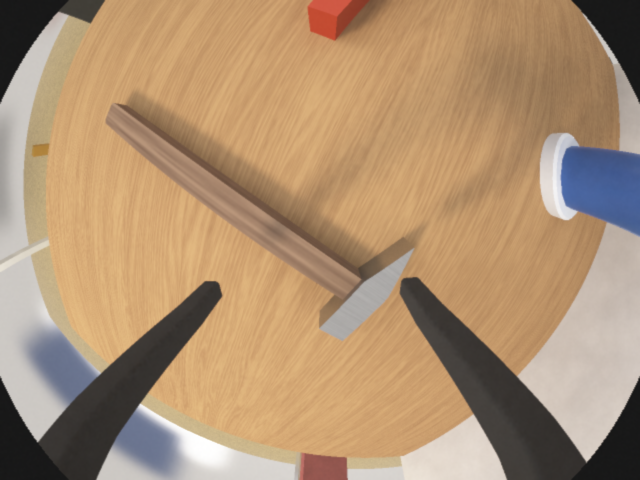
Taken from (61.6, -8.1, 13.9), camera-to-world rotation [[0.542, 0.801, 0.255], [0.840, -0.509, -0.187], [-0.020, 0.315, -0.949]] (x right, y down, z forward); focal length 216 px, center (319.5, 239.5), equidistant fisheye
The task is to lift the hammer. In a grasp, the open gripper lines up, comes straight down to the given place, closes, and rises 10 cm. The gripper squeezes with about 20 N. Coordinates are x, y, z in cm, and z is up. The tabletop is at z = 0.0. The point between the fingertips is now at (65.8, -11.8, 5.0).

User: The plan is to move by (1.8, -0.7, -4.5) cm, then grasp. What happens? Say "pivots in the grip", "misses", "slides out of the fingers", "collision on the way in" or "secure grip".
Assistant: collision on the way in

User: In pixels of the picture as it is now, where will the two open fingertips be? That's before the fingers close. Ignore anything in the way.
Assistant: (255, 281) and (381, 278)

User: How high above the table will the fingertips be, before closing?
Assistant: 0.5 cm
